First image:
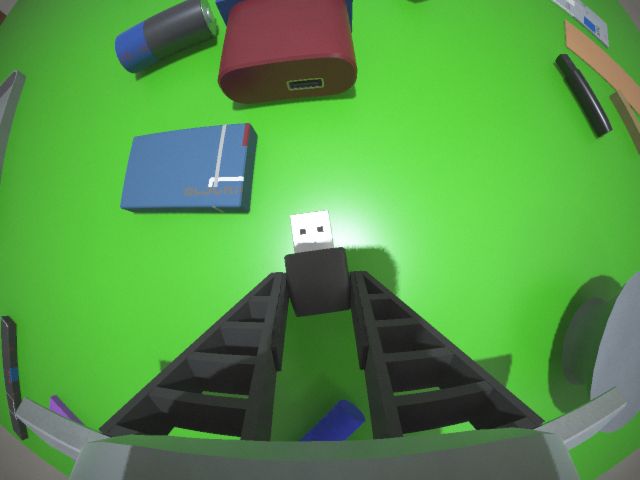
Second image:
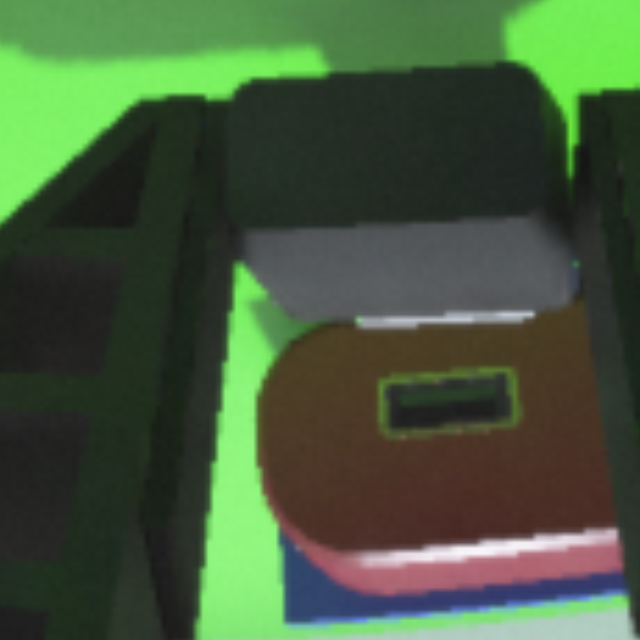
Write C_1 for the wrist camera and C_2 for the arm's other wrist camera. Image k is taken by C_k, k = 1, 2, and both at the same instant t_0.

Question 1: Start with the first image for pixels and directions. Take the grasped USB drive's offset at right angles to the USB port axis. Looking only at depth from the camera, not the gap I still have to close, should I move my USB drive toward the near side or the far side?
Toward the far side.
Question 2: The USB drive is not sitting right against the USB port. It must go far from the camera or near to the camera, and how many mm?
Far from the camera, by 2.0 mm.
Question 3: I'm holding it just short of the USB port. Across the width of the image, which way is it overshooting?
To the left.
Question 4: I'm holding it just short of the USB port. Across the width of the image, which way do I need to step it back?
To the right.
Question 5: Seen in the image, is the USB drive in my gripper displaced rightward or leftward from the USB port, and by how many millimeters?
Leftward, 0.6 mm
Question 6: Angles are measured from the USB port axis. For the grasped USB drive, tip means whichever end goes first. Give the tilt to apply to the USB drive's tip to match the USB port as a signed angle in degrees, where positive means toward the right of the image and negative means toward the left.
+5°
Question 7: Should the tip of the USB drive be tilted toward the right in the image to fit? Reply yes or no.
yes
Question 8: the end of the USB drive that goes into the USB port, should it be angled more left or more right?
right
